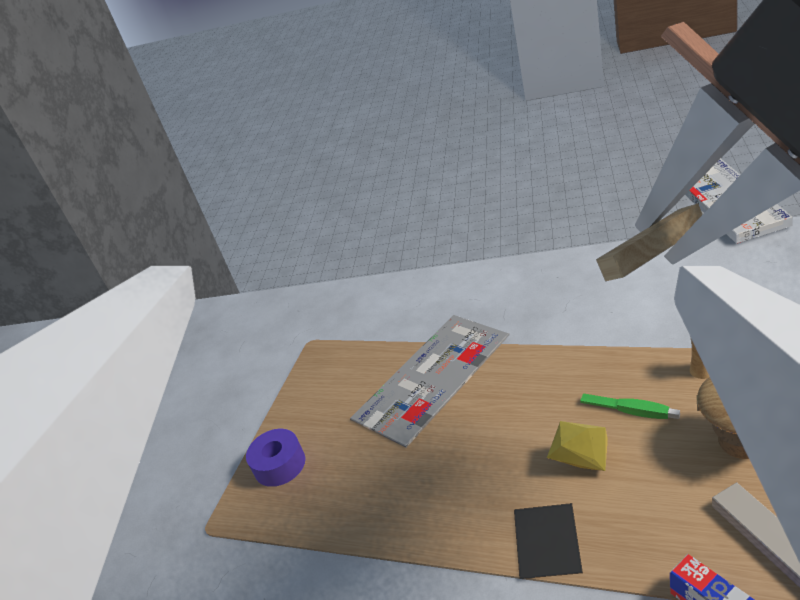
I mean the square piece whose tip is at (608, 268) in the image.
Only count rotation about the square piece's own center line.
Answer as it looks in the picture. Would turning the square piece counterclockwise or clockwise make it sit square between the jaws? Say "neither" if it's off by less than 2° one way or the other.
counterclockwise
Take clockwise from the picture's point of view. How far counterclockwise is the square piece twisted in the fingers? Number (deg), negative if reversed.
-26.1
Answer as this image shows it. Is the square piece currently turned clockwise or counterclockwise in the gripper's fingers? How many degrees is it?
clockwise, 26.1°
